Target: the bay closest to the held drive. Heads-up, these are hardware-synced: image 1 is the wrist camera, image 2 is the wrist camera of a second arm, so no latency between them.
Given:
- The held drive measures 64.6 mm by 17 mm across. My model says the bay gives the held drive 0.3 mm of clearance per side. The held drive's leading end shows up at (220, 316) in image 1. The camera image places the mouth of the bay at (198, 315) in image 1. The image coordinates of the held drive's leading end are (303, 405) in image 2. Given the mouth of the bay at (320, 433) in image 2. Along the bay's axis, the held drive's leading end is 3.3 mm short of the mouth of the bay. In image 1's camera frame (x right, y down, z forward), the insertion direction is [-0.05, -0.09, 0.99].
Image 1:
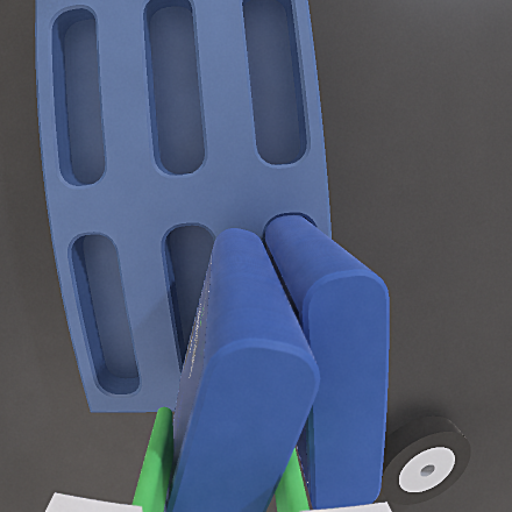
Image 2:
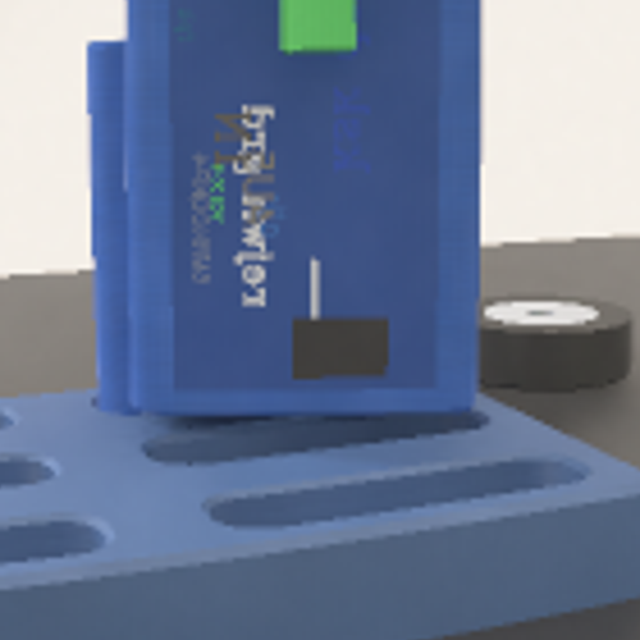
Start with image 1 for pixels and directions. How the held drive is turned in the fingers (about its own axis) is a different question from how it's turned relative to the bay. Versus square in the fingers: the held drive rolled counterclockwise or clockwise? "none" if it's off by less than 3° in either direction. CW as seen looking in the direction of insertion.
clockwise
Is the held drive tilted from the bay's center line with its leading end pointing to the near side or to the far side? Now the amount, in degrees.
1° to the near side
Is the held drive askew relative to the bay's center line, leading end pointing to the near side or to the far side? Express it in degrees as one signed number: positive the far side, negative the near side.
-1
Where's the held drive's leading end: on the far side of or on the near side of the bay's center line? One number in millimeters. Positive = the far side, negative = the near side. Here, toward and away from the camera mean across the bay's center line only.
-2
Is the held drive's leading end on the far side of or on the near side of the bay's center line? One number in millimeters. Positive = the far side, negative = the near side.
-2
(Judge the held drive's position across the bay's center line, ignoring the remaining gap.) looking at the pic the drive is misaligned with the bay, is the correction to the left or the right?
to the left
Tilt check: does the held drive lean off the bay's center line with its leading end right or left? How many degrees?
1° left
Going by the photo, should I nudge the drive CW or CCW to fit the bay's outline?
Nudge it 20° CCW.
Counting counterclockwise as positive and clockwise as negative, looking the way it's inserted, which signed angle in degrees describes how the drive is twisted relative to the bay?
-20°
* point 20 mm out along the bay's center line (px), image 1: (194, 338)
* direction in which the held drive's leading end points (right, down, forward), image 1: [-0.06, -0.10, 0.99]
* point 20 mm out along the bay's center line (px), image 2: (320, 326)
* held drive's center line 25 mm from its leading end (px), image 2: (304, 273)
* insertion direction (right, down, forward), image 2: [0.02, 0.98, 0.19]
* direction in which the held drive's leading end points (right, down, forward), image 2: [0.00, 0.98, 0.18]
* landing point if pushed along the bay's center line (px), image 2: (304, 422)
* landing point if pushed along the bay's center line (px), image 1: (220, 313)
